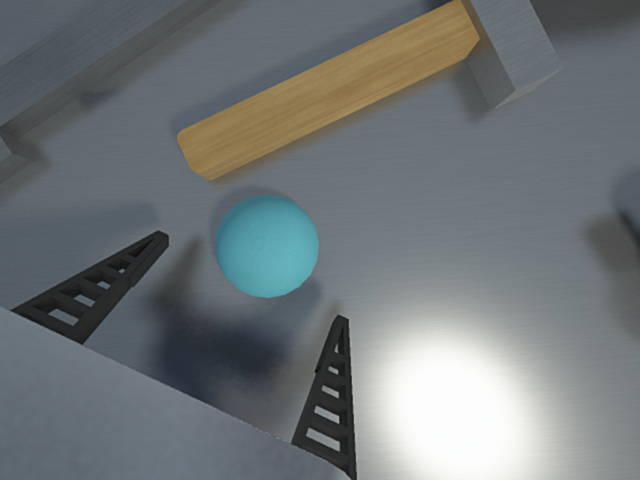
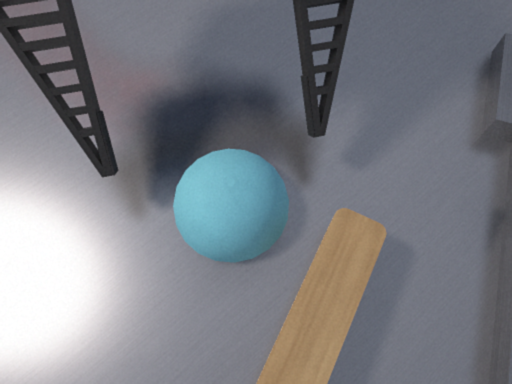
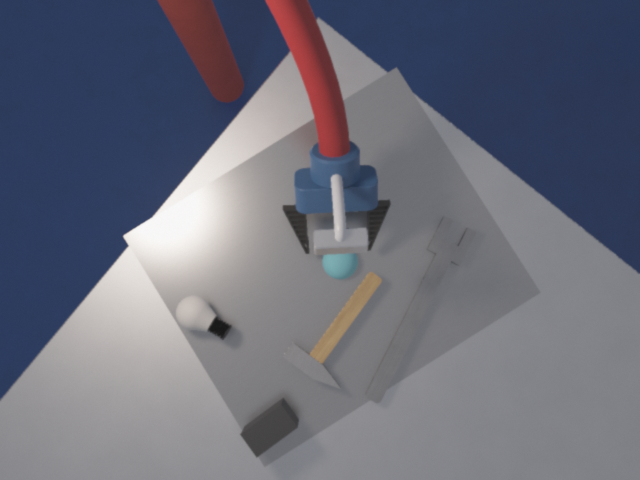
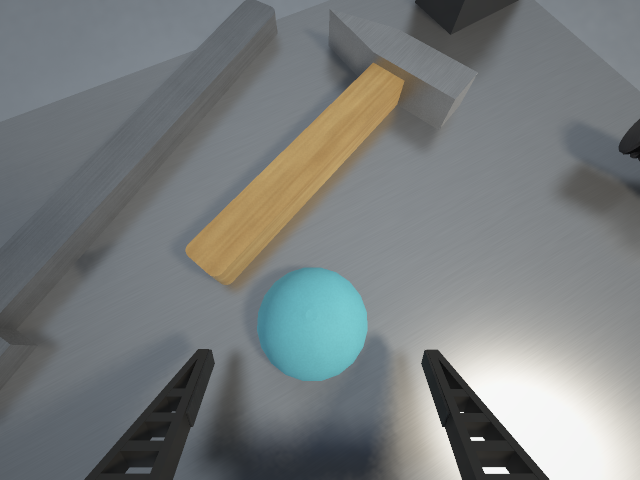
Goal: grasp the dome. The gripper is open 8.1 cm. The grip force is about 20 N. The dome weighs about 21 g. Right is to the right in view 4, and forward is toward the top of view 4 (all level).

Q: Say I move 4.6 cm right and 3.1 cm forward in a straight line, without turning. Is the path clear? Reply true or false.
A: false
